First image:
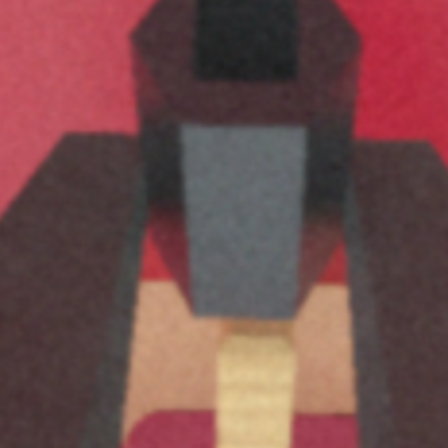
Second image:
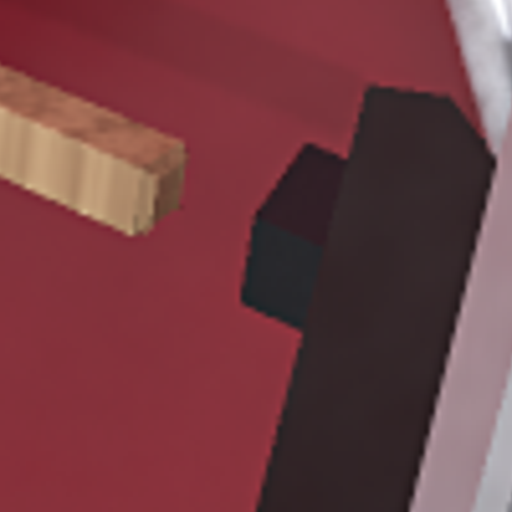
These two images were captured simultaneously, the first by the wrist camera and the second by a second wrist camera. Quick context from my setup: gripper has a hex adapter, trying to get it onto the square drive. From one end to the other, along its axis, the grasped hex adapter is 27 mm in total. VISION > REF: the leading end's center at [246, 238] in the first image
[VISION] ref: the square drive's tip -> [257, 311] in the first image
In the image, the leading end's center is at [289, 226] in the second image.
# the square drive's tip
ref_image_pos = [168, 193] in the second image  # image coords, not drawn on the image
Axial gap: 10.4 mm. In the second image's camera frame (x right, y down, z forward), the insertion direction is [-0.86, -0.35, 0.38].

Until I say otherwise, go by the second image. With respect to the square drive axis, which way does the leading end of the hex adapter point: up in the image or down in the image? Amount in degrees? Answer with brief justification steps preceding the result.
Leading end at [289, 226]
10 mm back along its center line: [402, 277]
If it were straight, that would be at [404, 276]
The difference has a component of 1.5 px down in the image
At about 13.39 px/mm, that's 1.5 / 13.39 = 0.1 mm
Its rear end leans asin(0.1 / 10) = 1° that way, so its leading end points up in the image
So: 1° up

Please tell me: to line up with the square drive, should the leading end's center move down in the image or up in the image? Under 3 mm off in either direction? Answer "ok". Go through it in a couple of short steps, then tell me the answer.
Leading end at [289, 226], square drive at [168, 193]
Gap along the axis ≈ 10.4 mm
Pushed straight on, it lands at [175, 177]
Its miss has a component of 17.1 px up in the image
Scale that way ≈ 12.64 px/mm
Offset = 17.1 / 12.64 = 1.4 mm
So: ok

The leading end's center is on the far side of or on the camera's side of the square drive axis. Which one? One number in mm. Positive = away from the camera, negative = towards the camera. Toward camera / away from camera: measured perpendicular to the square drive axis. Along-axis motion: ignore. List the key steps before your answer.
The second image: leading end at [289, 226], square drive at [168, 193]
The first image: leading end at [246, 238], square drive at [257, 311]
Let g be the gap along the axis, d the offset away from the second image's camera, and s the offset downward in the second image
s ≈ -1.4 mm
In the second image it looks 9.6 mm out along the axis: 0.91 g + 0.4 d = 9.6
In the first image it looks 5.3 mm out along the axis: 0.44 g + 0.76 d - 0.47 s = 5.3
Solving: g = 10.5 mm, d = 0.0 mm
So: 0.0

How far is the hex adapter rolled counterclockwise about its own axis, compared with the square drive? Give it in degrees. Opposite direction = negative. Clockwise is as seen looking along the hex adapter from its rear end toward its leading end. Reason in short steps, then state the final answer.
Across its leading end, its midline runs from [275, 303] to [303, 146]
Matched to the square drive, that would run from [275, 303] to [303, 146]
So it's rolled about 0°
So: 0

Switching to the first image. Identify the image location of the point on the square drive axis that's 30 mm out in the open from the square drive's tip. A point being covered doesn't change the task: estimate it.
[265, 103]

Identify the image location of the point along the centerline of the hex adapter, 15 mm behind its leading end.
[245, 138]

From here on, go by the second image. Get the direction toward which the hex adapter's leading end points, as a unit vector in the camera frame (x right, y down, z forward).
[-0.84, -0.35, 0.42]

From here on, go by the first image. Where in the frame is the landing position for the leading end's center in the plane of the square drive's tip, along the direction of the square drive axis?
[244, 302]

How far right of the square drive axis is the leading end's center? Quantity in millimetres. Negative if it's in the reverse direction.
-1.1

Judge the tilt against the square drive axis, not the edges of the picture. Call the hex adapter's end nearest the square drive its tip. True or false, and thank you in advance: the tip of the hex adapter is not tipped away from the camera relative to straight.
False

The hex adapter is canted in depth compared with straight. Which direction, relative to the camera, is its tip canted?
Away from the camera
